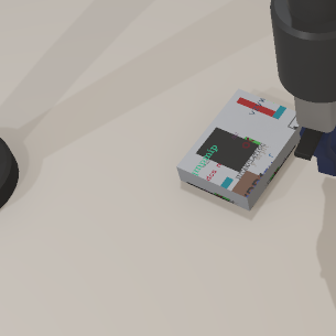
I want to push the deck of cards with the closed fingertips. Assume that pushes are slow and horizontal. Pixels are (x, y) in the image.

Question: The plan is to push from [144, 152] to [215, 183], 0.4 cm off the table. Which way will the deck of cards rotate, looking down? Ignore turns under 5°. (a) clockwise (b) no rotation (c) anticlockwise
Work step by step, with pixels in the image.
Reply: In the image, it goes mostly right.
The center of mass is at [243, 147]. Projected to the push's height, it's at [244, 151].
The push's line passes below the center of mass.
Pushing right, below the center of mass, turns it counterclockwise.
Answer: c
